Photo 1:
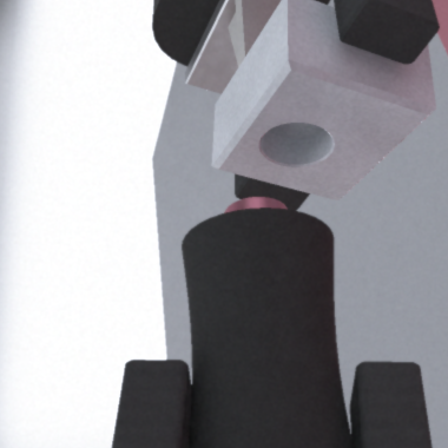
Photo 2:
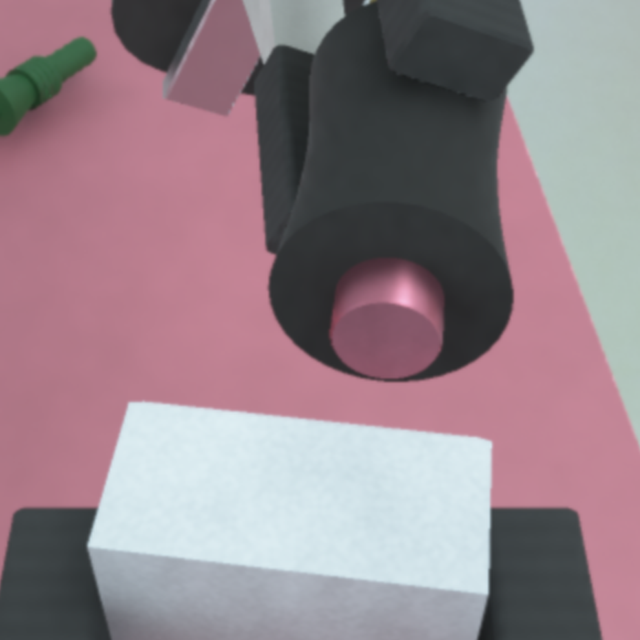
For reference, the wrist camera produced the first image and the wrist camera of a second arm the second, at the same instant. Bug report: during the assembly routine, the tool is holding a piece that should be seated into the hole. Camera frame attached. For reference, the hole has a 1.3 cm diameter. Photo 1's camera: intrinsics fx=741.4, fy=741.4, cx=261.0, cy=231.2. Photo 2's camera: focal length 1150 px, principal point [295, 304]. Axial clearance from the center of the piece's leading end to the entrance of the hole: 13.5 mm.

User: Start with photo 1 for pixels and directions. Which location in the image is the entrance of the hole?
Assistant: [296, 145]

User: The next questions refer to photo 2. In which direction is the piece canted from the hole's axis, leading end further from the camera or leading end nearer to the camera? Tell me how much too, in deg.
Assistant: nearer, 4 degrees

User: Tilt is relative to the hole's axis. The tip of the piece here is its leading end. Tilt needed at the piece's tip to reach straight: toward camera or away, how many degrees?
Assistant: Away, 4°

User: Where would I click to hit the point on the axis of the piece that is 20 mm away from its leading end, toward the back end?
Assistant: [396, 216]

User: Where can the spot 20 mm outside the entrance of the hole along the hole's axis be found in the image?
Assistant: [351, 328]

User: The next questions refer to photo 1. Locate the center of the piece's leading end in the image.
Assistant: [256, 213]

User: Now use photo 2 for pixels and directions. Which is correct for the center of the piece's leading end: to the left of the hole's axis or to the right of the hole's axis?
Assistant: right

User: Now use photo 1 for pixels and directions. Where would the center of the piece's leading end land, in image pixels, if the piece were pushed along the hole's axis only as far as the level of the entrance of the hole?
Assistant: [257, 148]

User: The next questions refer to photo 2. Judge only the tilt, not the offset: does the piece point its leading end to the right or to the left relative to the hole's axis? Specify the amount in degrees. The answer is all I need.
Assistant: right, 1 degree

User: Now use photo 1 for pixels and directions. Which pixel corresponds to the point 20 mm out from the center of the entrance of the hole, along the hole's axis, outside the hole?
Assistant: [297, 243]

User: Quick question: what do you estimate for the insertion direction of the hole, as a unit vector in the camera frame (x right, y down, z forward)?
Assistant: [0.01, -0.87, 0.49]

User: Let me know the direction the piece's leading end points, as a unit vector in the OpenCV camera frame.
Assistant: [-0.06, -0.88, 0.47]

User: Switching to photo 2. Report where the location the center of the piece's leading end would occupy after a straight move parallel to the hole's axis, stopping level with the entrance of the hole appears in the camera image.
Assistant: [374, 451]

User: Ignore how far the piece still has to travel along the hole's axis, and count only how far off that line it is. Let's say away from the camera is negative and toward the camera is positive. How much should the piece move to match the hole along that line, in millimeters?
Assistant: -6 mm

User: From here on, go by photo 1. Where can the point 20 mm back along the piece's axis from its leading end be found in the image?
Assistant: [262, 321]

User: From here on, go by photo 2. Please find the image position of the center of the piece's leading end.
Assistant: [385, 341]

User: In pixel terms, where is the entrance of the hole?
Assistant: [330, 482]
